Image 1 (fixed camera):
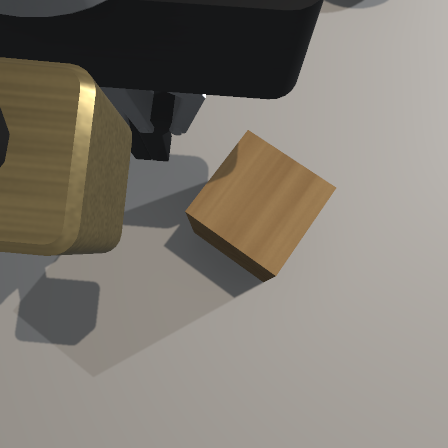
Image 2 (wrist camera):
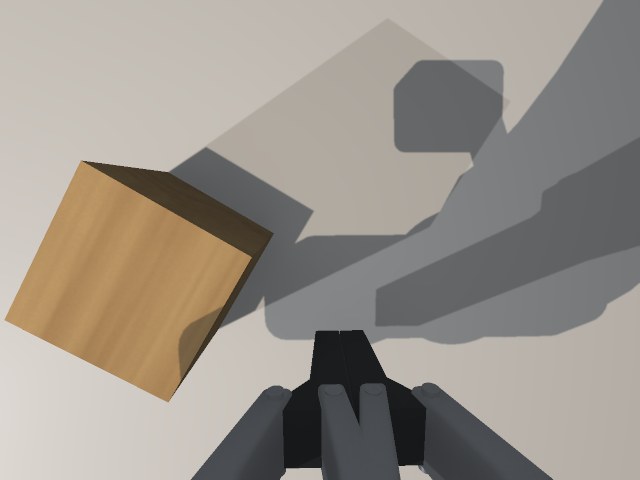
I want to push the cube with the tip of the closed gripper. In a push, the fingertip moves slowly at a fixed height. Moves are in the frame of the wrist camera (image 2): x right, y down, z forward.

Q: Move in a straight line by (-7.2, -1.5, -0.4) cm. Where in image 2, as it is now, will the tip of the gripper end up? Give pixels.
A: (151, 314)

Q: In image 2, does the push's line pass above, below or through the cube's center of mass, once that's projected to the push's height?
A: Below it

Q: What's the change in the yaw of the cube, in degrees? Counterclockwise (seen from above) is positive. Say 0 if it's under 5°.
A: -54
